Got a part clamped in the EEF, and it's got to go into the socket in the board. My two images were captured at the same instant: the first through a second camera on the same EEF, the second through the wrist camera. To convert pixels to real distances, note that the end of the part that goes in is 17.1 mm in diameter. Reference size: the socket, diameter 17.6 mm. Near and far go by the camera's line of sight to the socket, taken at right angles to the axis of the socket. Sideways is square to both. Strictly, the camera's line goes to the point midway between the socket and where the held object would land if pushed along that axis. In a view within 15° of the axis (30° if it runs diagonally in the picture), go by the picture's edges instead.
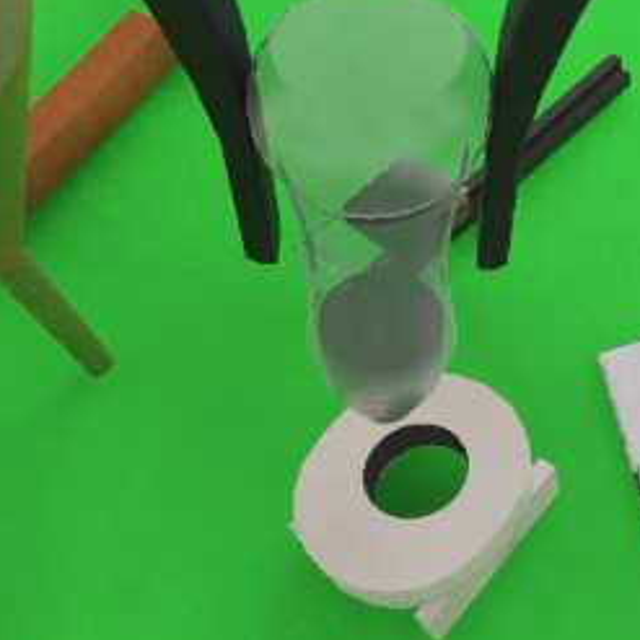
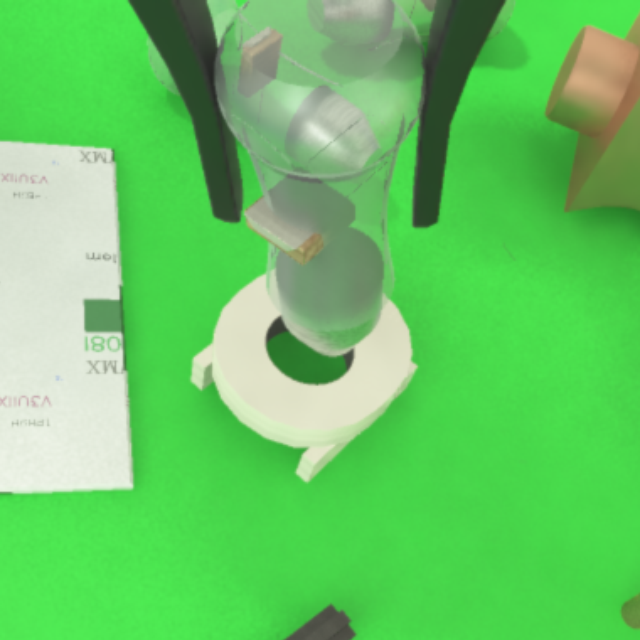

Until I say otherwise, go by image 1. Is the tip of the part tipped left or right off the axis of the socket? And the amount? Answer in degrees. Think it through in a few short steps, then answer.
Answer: Tip at (384, 399)
50 mm back along its center line: (371, 109)
If it were straight, that would be at (258, 127)
The difference has a component of 110.3 px right
At about 9.78 px/mm, that's 110.3 / 9.78 = 11.3 mm
Its rear end leans asin(11.3 / 50) = 13° that way, so its tip points left
Answer: 13° left
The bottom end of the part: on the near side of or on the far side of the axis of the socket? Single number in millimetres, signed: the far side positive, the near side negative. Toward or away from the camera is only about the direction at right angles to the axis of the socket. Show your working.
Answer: Image 1: tip at (384, 399), socket at (415, 470)
Image 2: tip at (332, 334), socket at (310, 346)
Let g be the gap along the axis, d the offset away from image 1's camera, and s the offset to the right in image 1
s ≈ 0.4 mm
In image 1 it looks 11.6 mm out along the axis: 0.54 g + 0.84 d = 11.6
In image 2 it looks 3.2 mm out along the axis: 0.6 g - 0.66 d - 0.45 s = 3.2
Solving: g = 12.2 mm, d = 6.0 mm
Answer: 6.0
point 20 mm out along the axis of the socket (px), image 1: (382, 400)
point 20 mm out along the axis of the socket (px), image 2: (332, 278)
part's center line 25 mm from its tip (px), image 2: (328, 233)
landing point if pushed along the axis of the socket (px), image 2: (319, 372)
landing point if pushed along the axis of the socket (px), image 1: (403, 441)
